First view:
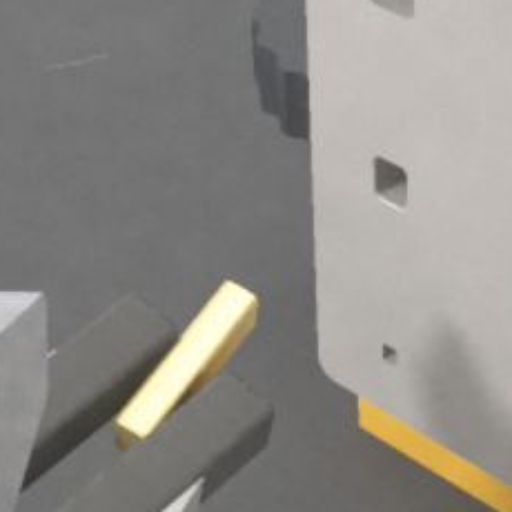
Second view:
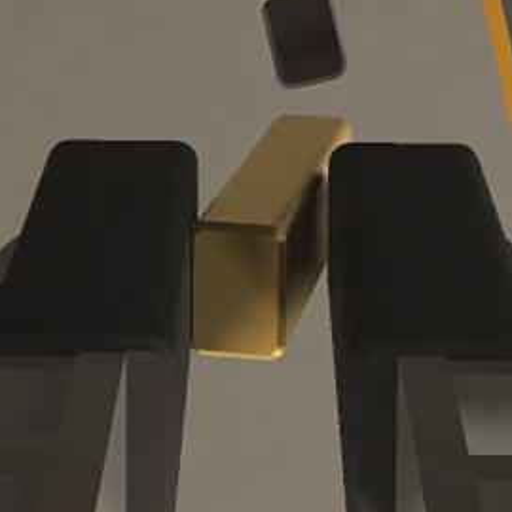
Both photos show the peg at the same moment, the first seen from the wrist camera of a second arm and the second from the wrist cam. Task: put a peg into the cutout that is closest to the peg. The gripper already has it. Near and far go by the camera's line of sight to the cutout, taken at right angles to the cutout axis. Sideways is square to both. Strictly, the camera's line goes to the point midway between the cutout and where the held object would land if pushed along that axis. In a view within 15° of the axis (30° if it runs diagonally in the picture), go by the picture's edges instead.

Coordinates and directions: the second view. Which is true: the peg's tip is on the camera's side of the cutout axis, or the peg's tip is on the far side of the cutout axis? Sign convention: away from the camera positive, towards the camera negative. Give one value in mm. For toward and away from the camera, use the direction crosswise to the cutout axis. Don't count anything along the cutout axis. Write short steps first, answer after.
The second view: leading end at (311, 169), cutout at (302, 37)
The first view: leading end at (241, 301), cutout at (390, 184)
Let g be the gap along the axis, d the offset away from the second view's camera, and s the offset to the right in the second view
s ≈ -0.1 mm
In the second view it looks 8.5 mm out along the axis: 0.27 g + 0.96 d = 8.5
In the first view it looks 24.9 mm out along the axis: 0.8 g - 0.52 d + 0.28 s = 24.9
Solving: g = 31.2 mm, d = 0.1 mm
=> 0.1

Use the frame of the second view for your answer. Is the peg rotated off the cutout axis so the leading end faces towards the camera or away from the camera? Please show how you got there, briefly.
Leading end at (311, 169)
20 mm back along its center line: (255, 260)
If it were straight, that would be at (322, 293)
The difference has a component of 35.2 px towards the camera
At about 17.34 px/mm, that's 35.2 / 17.34 = 2.0 mm
Its rear end leans asin(2.0 / 20) = 6° that way, so its leading end points away from the camera
=> away

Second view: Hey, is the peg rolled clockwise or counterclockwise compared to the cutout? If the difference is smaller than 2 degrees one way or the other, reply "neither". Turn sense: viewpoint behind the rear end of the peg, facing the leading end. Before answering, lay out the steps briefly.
Across its leading end, its midline runs from (272, 166) to (352, 171)
Matched to the cutout, that would run from (273, 176) to (351, 161)
So it's rolled about 14° clockwise
=> clockwise

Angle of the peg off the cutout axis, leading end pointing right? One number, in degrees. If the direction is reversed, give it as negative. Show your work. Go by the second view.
Leading end at (311, 169)
20 mm back along its center line: (255, 260)
If it were straight, that would be at (322, 293)
The difference has a component of 63.7 px left
At about 18.23 px/mm, that's 63.7 / 18.23 = 3.5 mm
Its rear end leans asin(3.5 / 20) = 10° that way, so its leading end points right
=> 10
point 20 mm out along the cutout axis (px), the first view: (296, 257)
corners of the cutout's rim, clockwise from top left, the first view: (375, 155), (405, 171), (405, 212), (375, 196)
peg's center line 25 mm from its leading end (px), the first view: (133, 438)
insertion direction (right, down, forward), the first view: [0.66, -0.53, 0.53]
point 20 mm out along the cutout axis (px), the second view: (309, 114)
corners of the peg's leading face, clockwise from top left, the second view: (272, 112), (353, 116), (351, 226), (271, 220)
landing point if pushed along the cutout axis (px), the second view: (300, 38)
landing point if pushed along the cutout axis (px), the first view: (391, 184)
